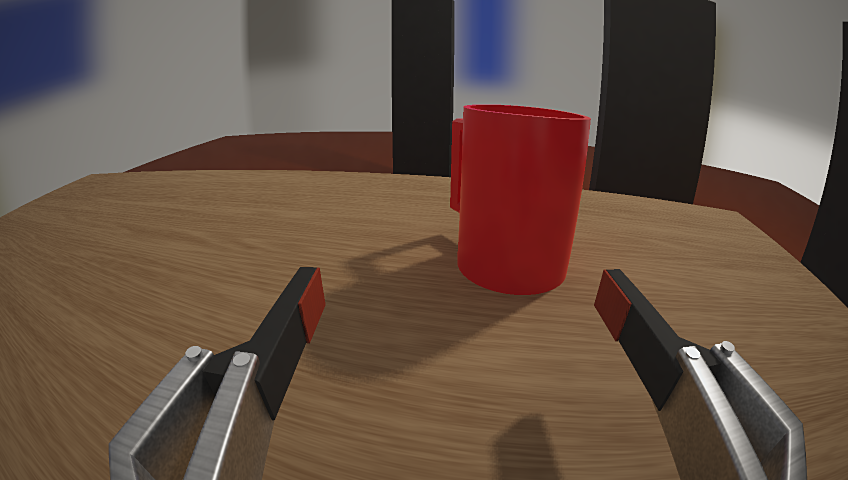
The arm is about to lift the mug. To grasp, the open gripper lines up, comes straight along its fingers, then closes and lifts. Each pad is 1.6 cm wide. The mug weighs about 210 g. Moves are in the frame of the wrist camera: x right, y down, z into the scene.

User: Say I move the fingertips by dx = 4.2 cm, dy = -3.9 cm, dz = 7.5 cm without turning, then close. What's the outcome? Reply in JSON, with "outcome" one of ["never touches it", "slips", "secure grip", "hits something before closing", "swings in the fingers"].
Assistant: {"outcome": "secure grip"}

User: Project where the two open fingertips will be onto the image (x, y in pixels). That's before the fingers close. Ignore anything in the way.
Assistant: (432, 200) and (601, 205)

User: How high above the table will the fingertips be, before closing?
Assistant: 4.7 cm

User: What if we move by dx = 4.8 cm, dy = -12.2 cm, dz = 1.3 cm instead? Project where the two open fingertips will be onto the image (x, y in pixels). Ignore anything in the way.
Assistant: (449, 8) and (648, 36)

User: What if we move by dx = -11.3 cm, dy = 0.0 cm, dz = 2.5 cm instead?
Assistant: (142, 271) and (314, 282)

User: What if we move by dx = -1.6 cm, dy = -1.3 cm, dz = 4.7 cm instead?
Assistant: (317, 248) and (525, 250)

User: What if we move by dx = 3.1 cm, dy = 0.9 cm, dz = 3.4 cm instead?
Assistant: (410, 298) and (619, 295)

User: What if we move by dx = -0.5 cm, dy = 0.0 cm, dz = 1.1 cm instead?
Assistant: (317, 283) and (575, 285)

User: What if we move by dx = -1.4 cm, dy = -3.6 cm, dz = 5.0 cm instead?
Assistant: (324, 201) and (528, 203)

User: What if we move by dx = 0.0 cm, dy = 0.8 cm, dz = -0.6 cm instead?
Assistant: (318, 310) and (604, 310)
